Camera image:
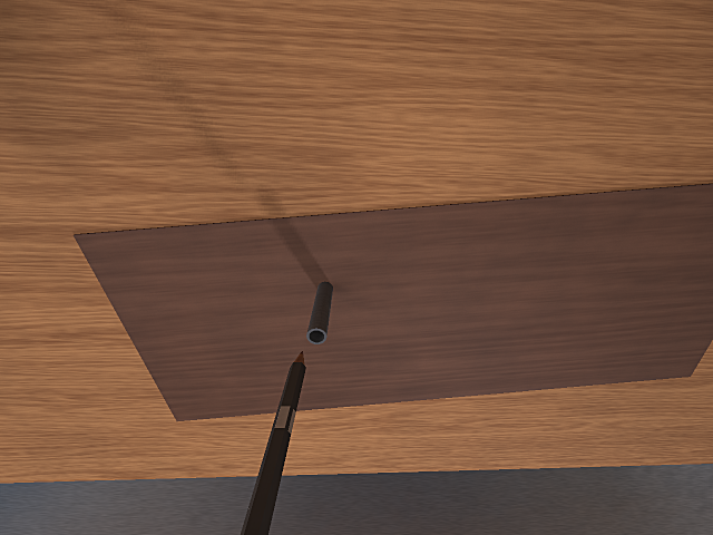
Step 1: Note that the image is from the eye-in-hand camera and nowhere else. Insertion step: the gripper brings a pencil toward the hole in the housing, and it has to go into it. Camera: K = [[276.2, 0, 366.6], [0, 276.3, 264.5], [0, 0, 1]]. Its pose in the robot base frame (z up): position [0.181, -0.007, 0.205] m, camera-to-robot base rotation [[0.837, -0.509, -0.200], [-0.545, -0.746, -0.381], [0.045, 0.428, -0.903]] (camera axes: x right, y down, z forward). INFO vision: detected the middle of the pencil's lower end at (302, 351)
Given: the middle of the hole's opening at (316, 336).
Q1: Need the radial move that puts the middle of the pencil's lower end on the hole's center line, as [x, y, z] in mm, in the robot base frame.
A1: [8.6, -1.5, 0.0]
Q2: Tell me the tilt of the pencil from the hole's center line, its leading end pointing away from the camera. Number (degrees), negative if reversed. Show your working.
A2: Leading end at (302, 351)
50 mm back along its center line: (281, 429)
If it were straight, that would be at (283, 429)
The difference has a component of 0.2 px closer to the camera
At about 1.43 px/mm, that's 0.2 / 1.43 = 0.1 mm
Its back end leans asin(0.1 / 50) = 0° that way
So: 0
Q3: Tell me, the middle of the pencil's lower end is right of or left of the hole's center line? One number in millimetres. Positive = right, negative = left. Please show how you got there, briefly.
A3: Leading end at (302, 351), hole at (316, 336)
Gap along the axis ≈ 9.7 mm
Pushed straight in, it lands at (304, 341)
Its miss has a component of 10.8 px left
Scale that way ≈ 1.56 px/mm
Offset = 10.8 / 1.56 = 6.9 mm
So: -6.9
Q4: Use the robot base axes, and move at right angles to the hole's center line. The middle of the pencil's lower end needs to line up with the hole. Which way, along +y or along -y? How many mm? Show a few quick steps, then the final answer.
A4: Move right ≈ 6.9 mm, along [0.68, -0.73, 0.00]
Move farther from the camera ≈ -5.3 mm, along [-0.73, -0.68, 0.00]
y: 6.9 × -0.73 + -5.3 × -0.68 = -1.4 mm
So: -y, 1.4 mm
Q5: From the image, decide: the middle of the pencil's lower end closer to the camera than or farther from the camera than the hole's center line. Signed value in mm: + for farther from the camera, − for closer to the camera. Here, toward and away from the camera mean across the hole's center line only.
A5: 5.3
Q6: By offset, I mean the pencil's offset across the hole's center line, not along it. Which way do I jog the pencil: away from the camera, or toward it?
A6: toward
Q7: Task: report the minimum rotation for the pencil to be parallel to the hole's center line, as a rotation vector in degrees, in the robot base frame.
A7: [1, 1, 0]
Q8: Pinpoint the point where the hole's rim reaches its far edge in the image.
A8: (315, 342)
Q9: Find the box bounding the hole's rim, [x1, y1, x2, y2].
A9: [308, 330, 324, 342]
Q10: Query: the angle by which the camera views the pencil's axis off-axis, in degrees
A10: 43 degrees
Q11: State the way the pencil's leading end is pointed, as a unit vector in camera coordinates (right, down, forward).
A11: [-0.03, -0.42, 0.91]
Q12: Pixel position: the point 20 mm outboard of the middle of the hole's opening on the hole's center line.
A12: (312, 359)
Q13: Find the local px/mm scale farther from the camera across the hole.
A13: 1.2
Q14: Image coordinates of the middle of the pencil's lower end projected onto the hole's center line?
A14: (314, 347)
